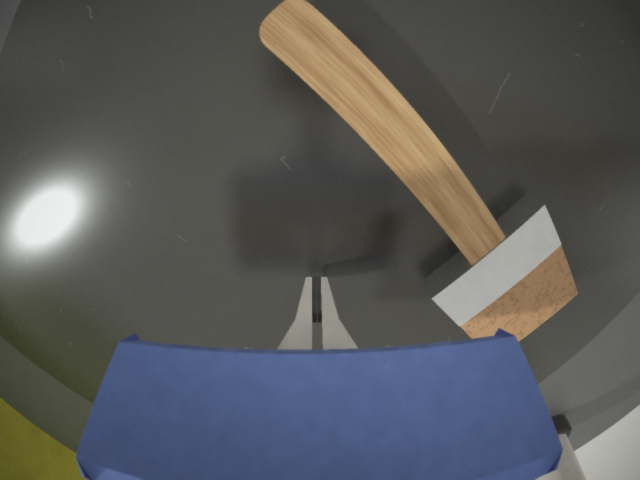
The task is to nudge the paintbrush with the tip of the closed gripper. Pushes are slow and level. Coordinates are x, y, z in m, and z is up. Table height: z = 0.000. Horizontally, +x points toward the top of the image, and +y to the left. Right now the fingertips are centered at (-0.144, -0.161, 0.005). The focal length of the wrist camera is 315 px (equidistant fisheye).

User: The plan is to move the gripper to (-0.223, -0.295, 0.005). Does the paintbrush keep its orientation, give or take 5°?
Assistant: Yes
